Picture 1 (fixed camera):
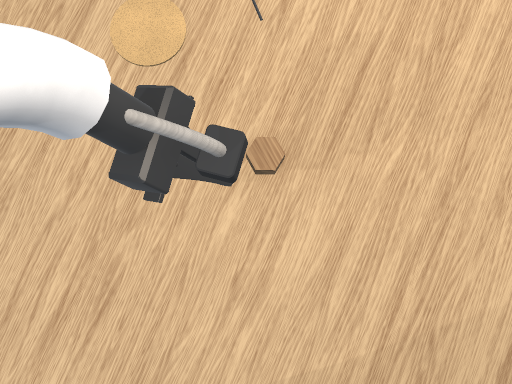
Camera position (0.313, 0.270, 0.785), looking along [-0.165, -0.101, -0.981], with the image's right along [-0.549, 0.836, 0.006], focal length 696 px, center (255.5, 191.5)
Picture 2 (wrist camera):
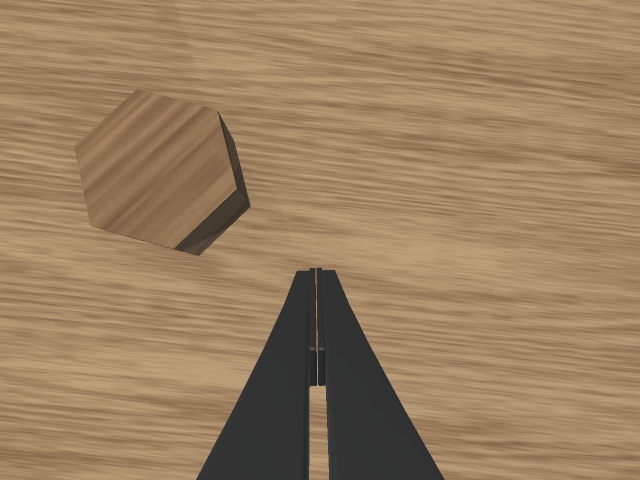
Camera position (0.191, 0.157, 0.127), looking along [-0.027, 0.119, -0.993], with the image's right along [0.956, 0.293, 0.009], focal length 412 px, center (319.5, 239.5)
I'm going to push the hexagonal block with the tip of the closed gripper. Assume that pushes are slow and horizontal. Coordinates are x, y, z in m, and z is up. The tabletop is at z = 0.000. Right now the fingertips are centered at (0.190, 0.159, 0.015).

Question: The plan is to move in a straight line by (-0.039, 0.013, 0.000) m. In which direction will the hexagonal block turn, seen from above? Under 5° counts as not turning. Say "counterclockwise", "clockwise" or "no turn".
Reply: no turn
